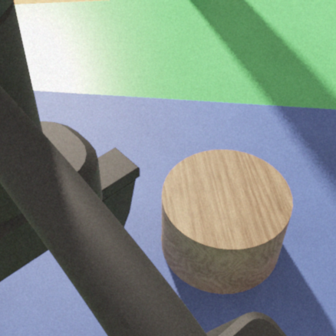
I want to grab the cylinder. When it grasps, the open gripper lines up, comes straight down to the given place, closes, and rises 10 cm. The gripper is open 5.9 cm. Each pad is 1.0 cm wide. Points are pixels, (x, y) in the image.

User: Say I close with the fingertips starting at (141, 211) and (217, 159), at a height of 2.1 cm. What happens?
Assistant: It slips out as the fingers close.
